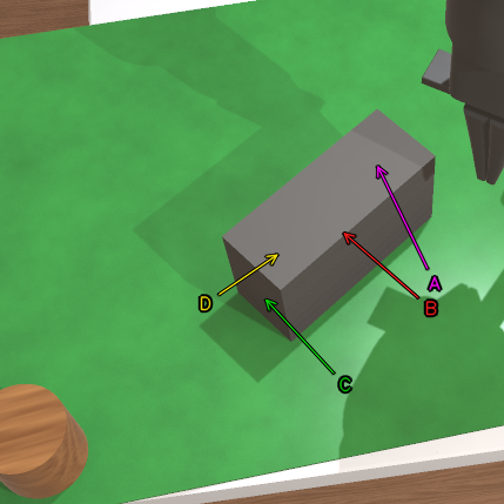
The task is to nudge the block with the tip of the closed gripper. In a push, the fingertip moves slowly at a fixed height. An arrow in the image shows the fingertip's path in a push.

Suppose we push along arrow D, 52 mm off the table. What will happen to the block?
It slides along with almost no turn.
